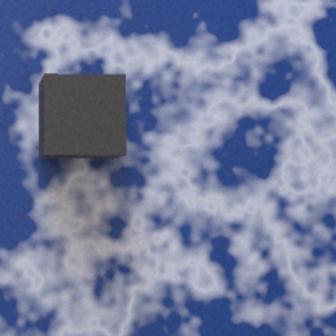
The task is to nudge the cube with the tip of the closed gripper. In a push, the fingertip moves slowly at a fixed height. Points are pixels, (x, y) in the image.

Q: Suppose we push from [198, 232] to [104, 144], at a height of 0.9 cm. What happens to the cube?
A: It slides along with almost no turn.
